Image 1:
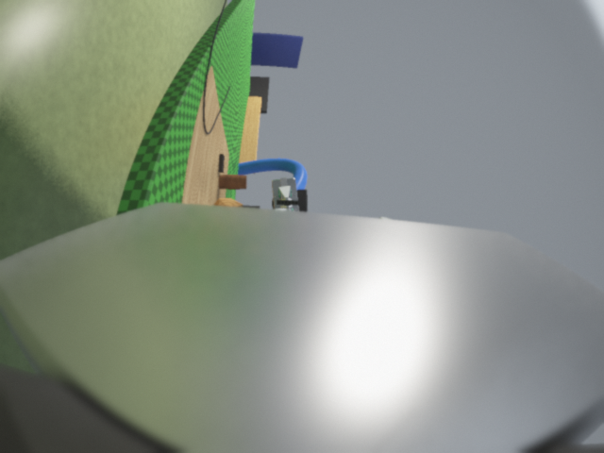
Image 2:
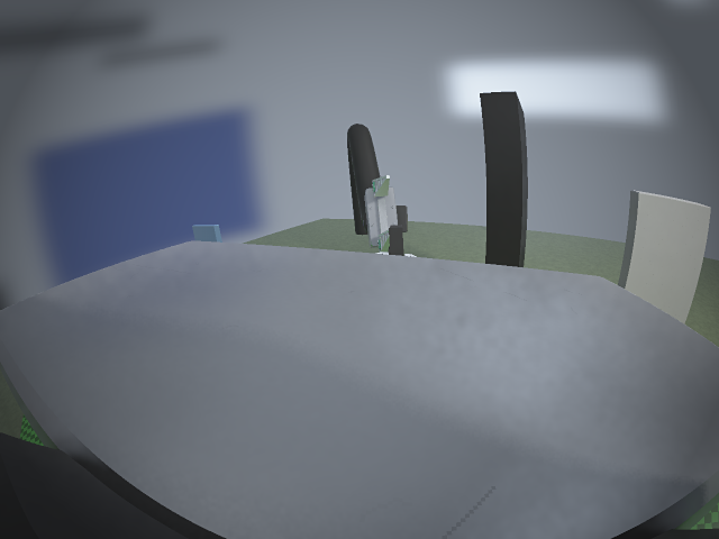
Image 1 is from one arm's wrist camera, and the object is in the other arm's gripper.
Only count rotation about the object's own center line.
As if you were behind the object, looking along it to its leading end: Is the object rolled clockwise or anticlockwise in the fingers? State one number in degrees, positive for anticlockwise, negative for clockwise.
8

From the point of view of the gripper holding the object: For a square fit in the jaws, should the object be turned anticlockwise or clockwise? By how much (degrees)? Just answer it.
8° clockwise

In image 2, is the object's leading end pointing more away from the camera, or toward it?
Away
